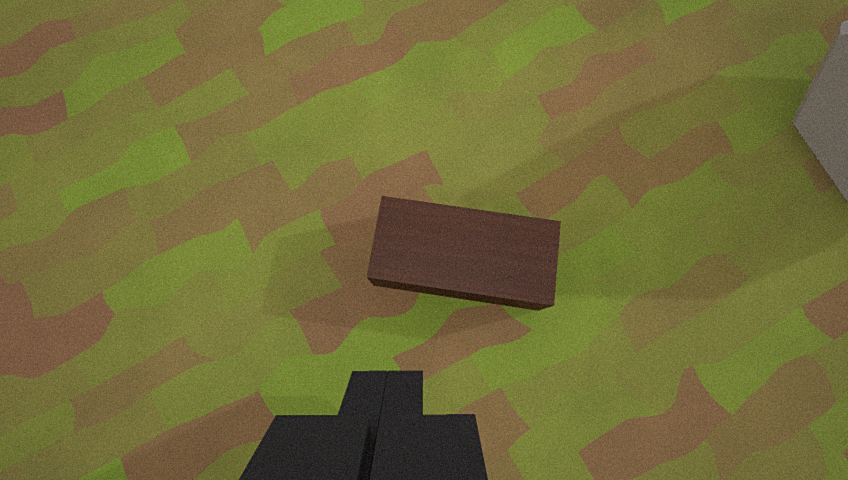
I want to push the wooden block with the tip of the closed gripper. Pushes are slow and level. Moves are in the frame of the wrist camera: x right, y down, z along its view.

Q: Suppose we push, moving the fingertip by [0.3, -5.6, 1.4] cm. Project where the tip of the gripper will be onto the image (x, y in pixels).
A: [400, 201]

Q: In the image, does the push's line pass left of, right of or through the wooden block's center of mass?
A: Left of it

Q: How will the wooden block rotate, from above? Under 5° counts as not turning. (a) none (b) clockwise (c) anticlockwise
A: b

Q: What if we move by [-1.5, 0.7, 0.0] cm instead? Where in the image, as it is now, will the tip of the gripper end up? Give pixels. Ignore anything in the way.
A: [336, 421]

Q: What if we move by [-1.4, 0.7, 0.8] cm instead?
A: [344, 407]

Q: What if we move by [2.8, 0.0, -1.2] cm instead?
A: [493, 412]
